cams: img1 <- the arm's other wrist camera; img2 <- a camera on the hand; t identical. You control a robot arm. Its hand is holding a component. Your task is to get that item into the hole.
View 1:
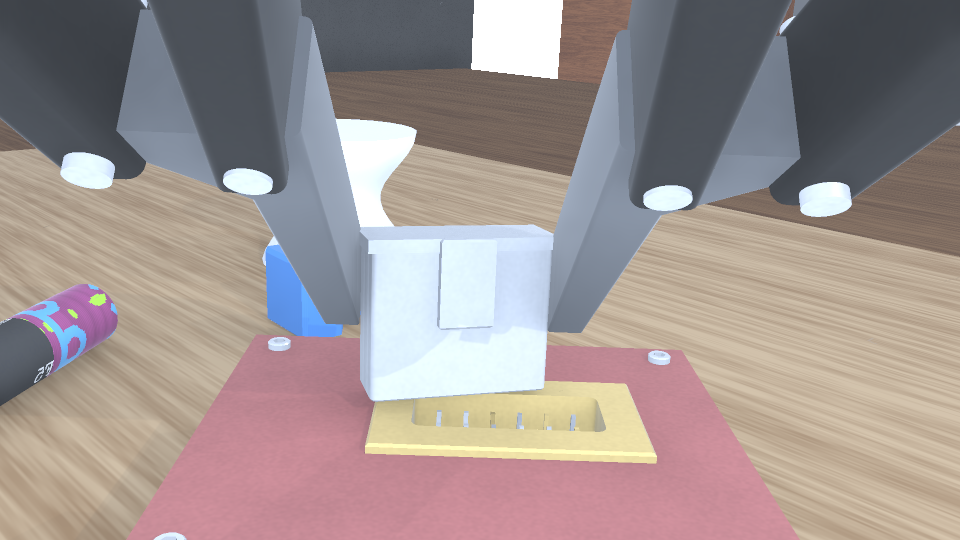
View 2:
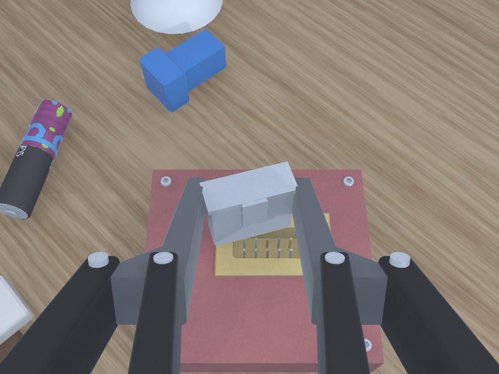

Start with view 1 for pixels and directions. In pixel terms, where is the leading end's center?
(451,384)
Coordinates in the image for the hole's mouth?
(507,410)
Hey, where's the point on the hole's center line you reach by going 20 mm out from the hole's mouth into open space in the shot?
(514,287)
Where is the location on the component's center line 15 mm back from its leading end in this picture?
(454,293)
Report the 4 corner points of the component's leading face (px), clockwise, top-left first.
(358,378), (522,368), (546,390), (370,403)
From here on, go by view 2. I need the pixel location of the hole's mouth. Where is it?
(273,242)
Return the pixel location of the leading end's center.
(249,223)
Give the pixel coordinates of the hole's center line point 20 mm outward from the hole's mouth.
(276,219)
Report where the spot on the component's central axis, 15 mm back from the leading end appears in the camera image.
(249,202)
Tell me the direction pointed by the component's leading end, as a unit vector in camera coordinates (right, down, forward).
[0.00, 0.54, 0.84]
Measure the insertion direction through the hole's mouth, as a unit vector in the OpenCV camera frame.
[0.00, 0.47, 0.88]
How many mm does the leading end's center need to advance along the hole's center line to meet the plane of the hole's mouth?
0.9 mm
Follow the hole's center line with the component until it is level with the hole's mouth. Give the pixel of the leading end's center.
(249,224)
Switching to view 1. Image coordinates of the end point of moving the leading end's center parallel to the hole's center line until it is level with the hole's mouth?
(451,389)
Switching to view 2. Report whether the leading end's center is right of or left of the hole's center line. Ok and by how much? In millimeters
9.1 mm left
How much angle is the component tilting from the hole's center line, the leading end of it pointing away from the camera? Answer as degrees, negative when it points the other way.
-5
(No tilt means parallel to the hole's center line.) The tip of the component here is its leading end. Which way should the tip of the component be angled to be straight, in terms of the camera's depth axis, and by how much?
Away from the camera, 5°
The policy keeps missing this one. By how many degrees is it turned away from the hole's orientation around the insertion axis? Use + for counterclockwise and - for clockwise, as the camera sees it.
16°
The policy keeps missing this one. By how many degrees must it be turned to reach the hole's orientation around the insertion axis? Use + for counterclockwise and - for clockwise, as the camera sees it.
-16°
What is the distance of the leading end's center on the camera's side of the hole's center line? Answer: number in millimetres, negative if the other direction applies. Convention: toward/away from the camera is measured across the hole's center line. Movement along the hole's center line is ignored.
-6.3
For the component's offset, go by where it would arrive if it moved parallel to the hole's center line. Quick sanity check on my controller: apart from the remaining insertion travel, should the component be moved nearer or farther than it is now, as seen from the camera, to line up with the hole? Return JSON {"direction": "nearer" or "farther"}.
{"direction": "nearer"}
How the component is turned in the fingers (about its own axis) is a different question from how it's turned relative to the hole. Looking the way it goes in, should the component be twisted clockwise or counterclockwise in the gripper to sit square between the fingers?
It should be twisted clockwise in the gripper.
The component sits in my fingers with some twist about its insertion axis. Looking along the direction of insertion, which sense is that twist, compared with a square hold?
Counterclockwise
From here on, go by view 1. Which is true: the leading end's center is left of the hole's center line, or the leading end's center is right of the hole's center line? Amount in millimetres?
9.0 mm left
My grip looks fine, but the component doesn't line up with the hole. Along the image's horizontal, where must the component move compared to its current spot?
To the right of it.
